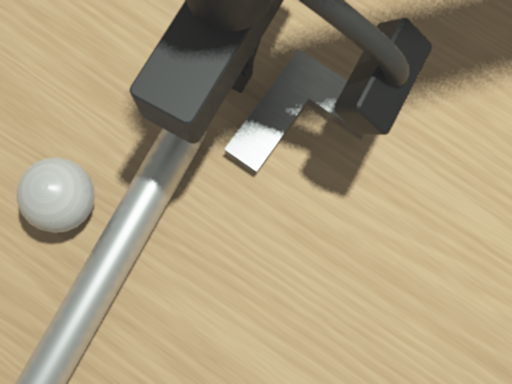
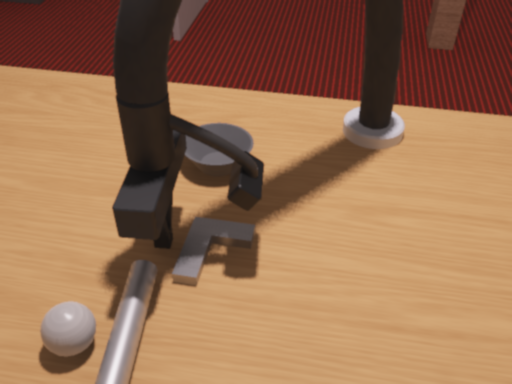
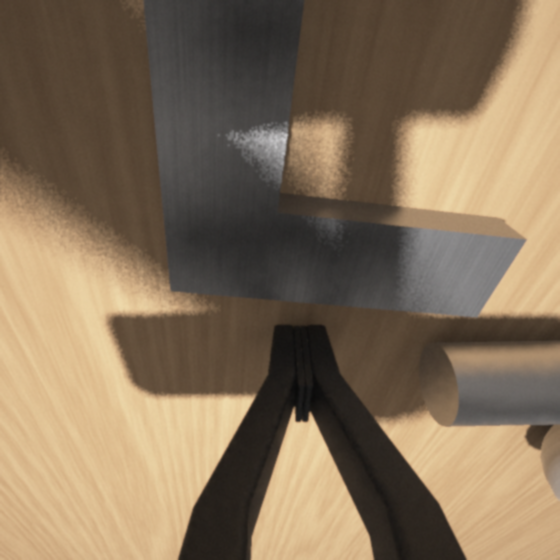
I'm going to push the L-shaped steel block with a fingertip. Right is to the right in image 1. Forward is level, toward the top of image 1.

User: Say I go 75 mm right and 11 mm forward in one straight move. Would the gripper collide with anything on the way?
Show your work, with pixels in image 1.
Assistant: Path of the gripper's tip: [236, 77] to [337, 64]
Height above the table: 4 mm to 4 mm
After 22 mm, a finger hits the L-shaped steel block at [271, 85].
Answer: Yes.
